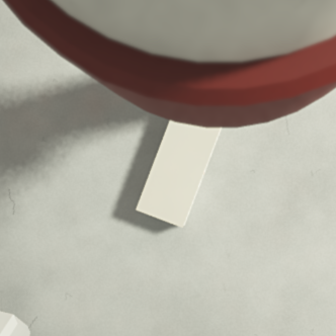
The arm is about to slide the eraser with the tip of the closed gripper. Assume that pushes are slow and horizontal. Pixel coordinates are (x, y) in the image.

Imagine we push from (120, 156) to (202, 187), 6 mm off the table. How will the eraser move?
It slides, and turns counterclockwise by about 60° (seen from above).
